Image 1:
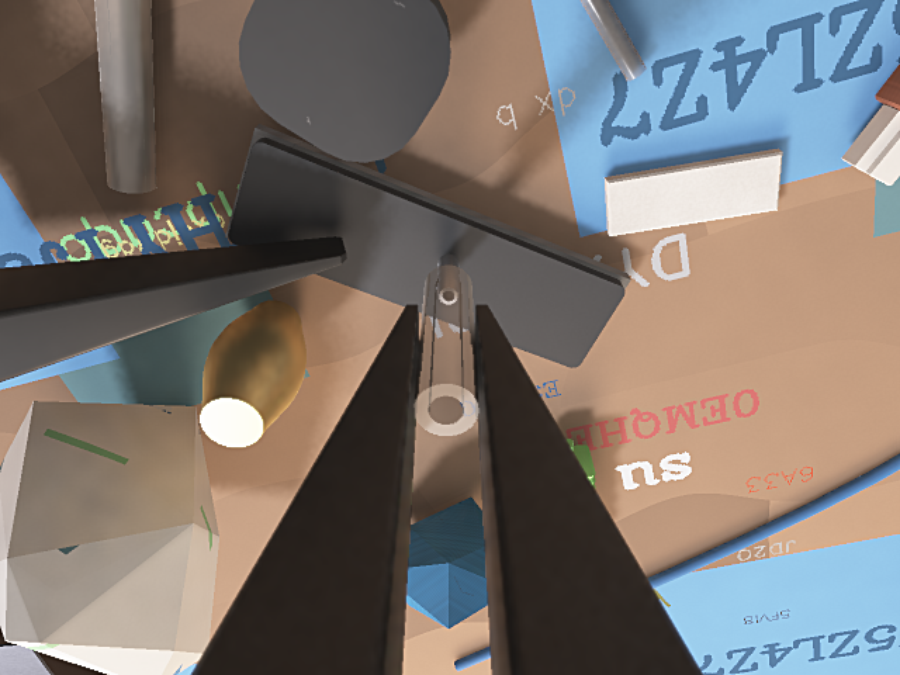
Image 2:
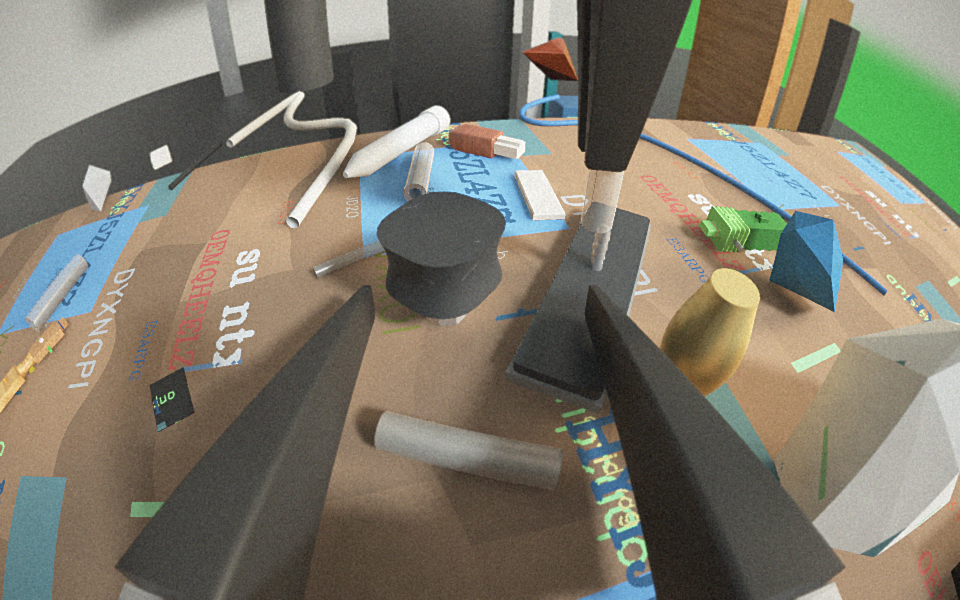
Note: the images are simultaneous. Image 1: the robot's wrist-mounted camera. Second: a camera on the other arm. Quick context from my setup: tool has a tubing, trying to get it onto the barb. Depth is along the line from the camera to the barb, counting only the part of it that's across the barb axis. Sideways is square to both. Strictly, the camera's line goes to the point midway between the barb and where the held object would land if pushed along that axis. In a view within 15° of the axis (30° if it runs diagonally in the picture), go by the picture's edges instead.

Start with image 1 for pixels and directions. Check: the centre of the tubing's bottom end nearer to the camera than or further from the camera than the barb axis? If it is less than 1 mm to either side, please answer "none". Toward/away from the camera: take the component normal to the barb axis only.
Nearer

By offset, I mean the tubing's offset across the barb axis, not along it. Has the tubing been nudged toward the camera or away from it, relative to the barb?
Toward it

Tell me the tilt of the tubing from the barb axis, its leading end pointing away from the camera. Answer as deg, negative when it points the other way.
1.2

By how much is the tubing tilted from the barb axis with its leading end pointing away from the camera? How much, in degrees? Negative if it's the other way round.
1.2
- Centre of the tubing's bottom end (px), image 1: [448, 286]
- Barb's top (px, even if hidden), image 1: [448, 296]
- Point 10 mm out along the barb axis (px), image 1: [448, 316]
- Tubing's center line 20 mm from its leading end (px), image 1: [447, 327]
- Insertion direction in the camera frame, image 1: [0.00, -0.51, 0.86]
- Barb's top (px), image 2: [604, 228]
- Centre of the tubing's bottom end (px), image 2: [596, 224]
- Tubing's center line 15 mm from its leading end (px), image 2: [603, 188]
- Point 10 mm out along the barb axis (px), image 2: [610, 204]
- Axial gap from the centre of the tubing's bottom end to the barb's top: 1.4 mm
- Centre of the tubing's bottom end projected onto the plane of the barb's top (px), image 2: [595, 227]
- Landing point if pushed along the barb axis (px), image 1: [448, 283]
